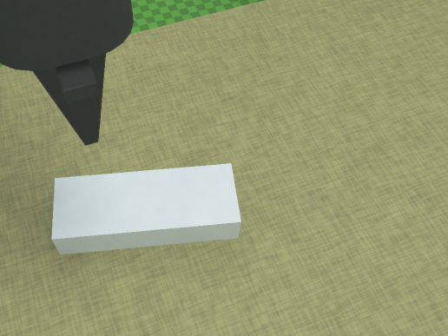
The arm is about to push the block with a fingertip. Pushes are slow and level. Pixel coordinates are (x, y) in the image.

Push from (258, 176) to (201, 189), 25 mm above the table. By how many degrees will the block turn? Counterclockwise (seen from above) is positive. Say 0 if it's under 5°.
0
